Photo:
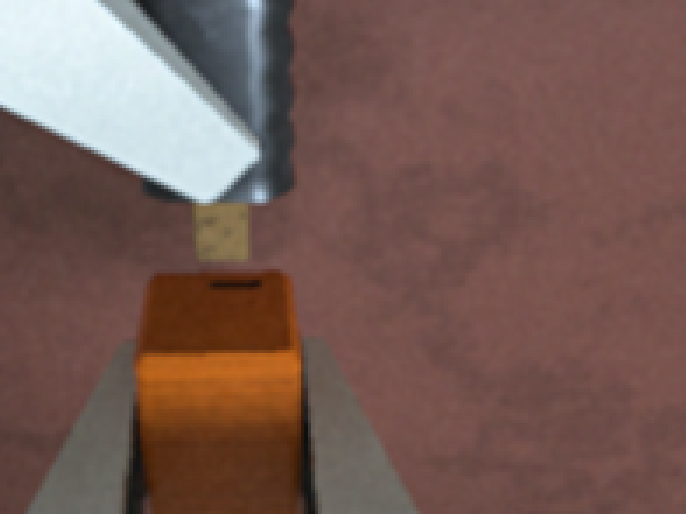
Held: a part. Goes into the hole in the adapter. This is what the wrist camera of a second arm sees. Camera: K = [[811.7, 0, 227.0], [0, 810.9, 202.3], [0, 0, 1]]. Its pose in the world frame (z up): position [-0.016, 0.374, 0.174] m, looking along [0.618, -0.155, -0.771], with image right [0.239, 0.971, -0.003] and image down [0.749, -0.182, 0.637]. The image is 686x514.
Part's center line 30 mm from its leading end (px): (211, 16)
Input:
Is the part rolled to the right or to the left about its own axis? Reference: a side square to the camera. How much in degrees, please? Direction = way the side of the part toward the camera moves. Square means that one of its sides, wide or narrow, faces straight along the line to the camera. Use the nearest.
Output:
Unclear from this view: somewhere between 25° left and 5° right. I'd look again from closer, or from another side.
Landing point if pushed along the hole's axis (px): (224, 290)
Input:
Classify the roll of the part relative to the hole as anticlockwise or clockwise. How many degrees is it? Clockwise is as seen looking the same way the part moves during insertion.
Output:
Unclear from this view: probably between 6° clockwise and 23° anticlockwise. A closer look or another angle would help.
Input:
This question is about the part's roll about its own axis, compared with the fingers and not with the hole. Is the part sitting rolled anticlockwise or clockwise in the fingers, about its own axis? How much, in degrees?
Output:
Unclear from this view: somewhere between 19° clockwise and 11° anticlockwise. I'd look again from closer, or from another side.
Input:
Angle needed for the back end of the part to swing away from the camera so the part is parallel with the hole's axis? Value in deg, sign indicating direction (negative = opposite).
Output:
0
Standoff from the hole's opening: 5 mm
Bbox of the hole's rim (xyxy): [209, 280, 262, 288]
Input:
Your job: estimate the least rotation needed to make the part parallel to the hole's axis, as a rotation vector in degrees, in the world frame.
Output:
[0, 0, 0]
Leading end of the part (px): (222, 258)
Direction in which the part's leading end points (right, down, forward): [0.04, 0.90, 0.44]
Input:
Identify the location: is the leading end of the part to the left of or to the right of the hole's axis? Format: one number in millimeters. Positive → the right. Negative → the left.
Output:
-2
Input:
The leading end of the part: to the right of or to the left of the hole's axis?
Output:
Left
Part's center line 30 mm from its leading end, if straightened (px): (211, 16)
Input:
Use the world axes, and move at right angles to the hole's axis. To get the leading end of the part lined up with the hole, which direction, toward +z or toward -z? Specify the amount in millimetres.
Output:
-z, 1 mm
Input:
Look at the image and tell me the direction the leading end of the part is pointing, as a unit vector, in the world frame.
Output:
[0.95, -0.20, 0.23]
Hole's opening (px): (236, 284)
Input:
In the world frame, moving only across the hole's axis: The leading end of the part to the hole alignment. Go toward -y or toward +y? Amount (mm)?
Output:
+y, 1 mm
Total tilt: 0°
